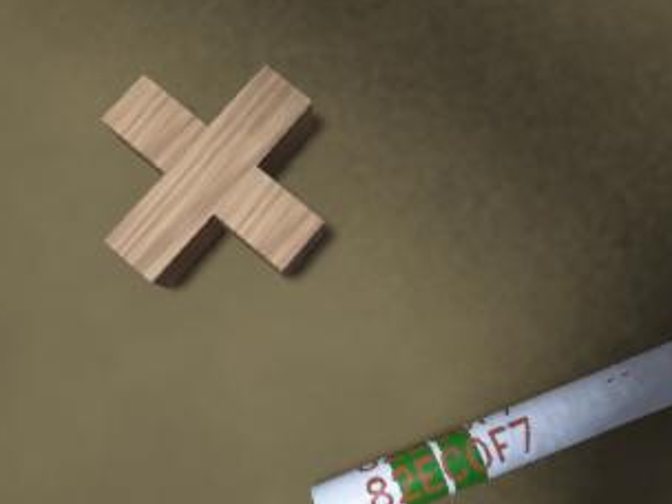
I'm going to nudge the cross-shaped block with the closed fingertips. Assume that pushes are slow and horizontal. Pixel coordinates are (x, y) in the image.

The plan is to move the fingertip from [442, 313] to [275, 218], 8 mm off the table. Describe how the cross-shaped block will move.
It slides along with almost no turn.
